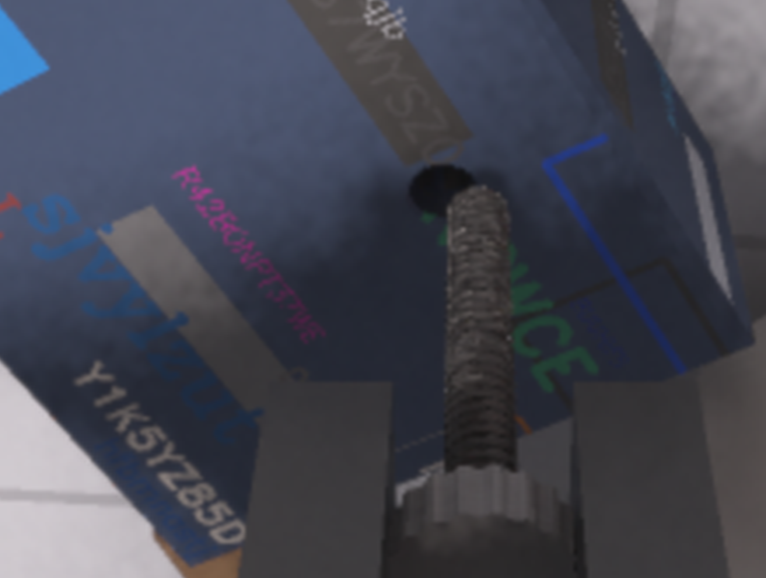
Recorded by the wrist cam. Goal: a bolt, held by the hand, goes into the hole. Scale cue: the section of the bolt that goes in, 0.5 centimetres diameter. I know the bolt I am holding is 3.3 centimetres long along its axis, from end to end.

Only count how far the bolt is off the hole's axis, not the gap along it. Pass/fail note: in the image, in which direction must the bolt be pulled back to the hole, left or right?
Left

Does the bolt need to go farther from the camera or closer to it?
Farther from the camera, by 1.4 mm.

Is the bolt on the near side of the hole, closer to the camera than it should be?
Yes
